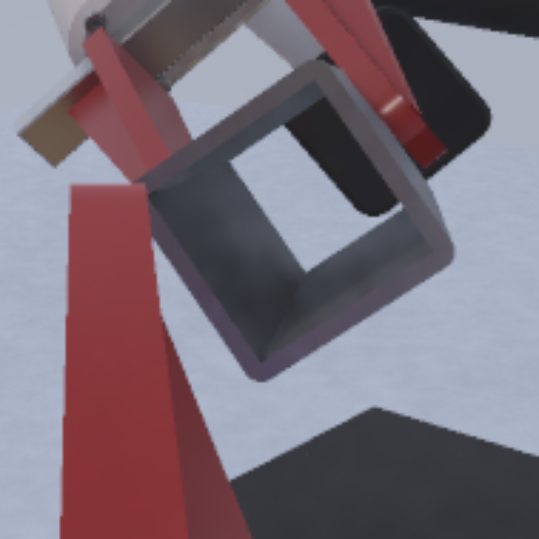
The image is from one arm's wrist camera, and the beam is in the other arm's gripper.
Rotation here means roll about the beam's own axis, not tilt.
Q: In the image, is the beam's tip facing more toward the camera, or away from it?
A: Toward
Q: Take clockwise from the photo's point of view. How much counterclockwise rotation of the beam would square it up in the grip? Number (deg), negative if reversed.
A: 5
